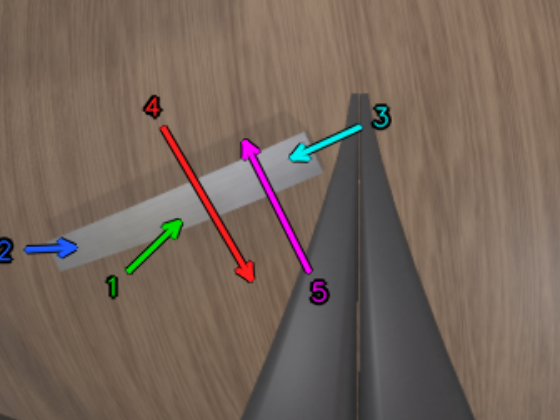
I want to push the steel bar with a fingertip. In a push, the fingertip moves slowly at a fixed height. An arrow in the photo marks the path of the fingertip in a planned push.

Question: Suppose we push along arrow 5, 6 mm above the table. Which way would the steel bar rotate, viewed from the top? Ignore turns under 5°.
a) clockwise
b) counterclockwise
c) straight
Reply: b
